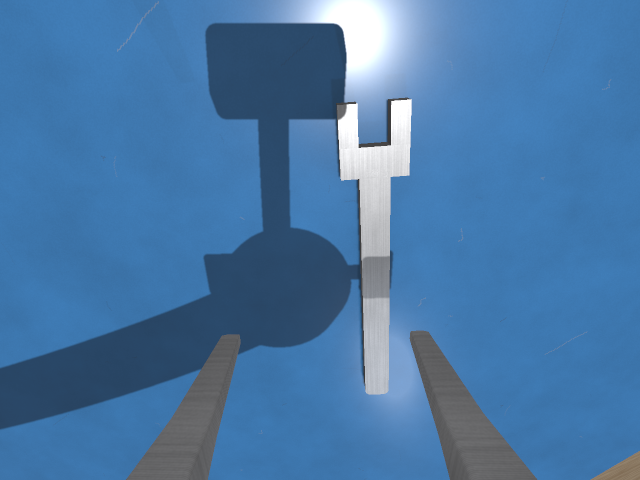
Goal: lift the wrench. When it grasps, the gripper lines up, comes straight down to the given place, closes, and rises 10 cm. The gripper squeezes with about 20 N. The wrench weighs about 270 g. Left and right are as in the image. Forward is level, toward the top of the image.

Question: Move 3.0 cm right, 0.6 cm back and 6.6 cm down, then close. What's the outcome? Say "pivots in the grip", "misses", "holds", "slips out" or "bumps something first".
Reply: misses

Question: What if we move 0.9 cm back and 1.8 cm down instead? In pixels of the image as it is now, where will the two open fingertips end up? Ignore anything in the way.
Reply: [249, 327] and [399, 324]

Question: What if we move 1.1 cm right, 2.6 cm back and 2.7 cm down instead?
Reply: [276, 343] and [413, 340]

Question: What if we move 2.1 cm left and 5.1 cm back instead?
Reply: [204, 425] and [352, 422]

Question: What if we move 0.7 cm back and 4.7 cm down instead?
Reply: [258, 288] and [388, 285]
